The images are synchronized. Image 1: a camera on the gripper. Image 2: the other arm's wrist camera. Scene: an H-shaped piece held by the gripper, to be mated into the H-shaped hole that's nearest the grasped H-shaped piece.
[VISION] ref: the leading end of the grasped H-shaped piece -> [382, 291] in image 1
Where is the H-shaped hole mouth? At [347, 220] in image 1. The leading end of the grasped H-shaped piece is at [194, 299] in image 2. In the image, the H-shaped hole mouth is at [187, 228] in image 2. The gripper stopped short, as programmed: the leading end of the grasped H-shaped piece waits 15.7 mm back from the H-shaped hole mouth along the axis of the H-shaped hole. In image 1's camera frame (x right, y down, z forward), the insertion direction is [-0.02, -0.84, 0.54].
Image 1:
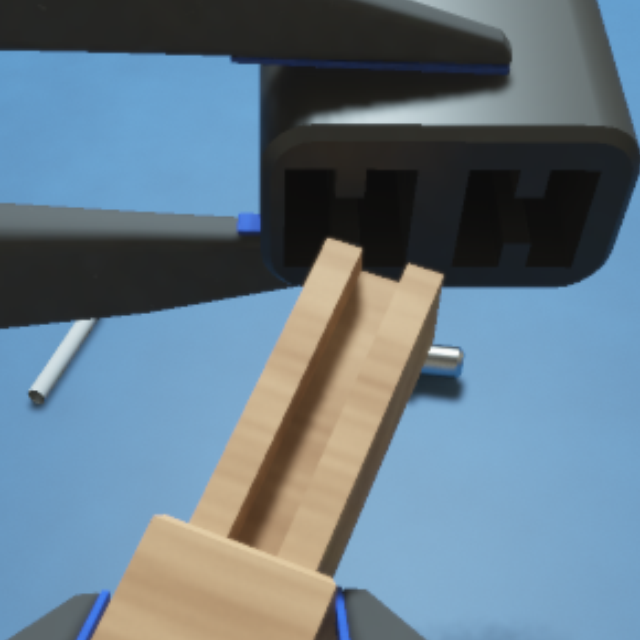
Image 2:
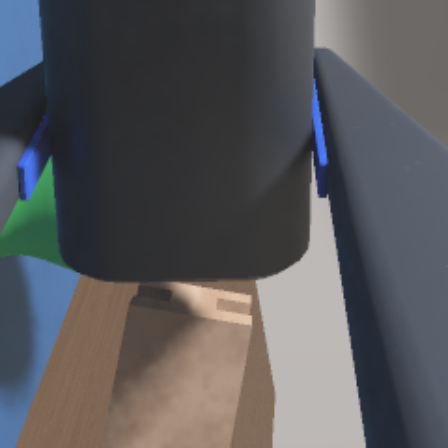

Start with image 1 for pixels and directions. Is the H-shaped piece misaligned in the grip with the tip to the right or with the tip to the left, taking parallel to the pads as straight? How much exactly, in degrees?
right, 24 degrees

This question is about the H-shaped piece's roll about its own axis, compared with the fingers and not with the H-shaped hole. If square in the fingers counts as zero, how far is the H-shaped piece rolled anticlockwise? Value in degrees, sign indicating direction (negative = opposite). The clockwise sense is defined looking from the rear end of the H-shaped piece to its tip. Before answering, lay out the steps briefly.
Across its tip, its midline runs from [328, 273] to [438, 309]
Square in the fingers, that would run from [328, 272] to [438, 311]
So it's rolled about 2° anticlockwise
Final answer: 2

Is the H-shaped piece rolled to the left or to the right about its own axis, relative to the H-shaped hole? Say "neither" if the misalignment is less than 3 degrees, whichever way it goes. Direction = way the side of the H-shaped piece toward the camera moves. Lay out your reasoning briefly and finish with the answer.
Across its tip, its midline runs from [328, 273] to [438, 309]
Matched to the H-shaped hole, that would run from [328, 272] to [438, 310]
So it's rolled about 1° to the left
Final answer: neither

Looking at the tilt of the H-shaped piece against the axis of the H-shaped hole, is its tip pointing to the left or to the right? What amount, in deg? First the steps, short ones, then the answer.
Tip at [382, 291]
50 mm back along its center line: [251, 580]
If it were straight, that would be at [406, 579]
The difference has a component of 158.1 px to the left
At about 7.58 px/mm, that's 158.1 / 7.58 = 20.9 mm
Its rear end leans asin(20.9 / 50) = 25° that way, so its tip points to the right
Final answer: right, 25 degrees

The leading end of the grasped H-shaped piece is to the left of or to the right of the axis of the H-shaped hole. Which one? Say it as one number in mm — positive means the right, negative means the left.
4.6

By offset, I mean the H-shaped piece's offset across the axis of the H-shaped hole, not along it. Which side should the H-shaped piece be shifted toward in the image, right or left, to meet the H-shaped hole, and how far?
Left, 4.6 mm

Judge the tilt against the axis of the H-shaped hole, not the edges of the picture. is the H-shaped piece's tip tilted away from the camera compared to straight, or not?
no

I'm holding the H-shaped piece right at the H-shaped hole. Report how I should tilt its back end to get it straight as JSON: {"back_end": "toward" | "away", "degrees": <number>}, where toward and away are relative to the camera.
{"back_end": "toward", "degrees": 8}
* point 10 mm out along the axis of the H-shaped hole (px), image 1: [350, 265]
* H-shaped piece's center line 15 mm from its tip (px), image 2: [175, 399]
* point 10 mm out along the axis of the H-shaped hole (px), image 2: [189, 287]
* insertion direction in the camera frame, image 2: [0.02, -0.95, -0.33]
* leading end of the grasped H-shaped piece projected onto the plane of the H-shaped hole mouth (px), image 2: [191, 210]
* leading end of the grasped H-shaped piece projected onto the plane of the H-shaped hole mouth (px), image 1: [376, 219]

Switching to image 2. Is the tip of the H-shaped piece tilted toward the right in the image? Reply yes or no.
yes

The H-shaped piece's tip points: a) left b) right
b
